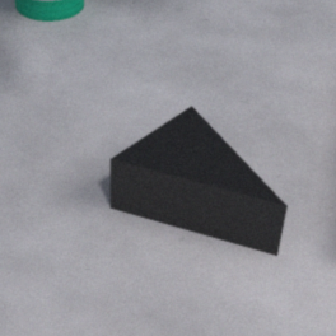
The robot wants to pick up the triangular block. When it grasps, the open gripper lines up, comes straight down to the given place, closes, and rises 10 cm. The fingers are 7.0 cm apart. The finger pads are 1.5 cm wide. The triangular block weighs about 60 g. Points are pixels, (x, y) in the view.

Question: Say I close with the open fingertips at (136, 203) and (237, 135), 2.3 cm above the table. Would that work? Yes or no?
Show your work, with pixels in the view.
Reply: Way in: clear.
The fingers overlap it by 0.7 cm from their tips.
Width at the pads: 4.3 cm
Once gripped, the pads press on it about 20° from head-on.
Weight: about 60 g
Center of mass: (192, 179), 0.0 cm horizontally from the middle of where it's gripped
The pads can hold that.
Answer: Yes
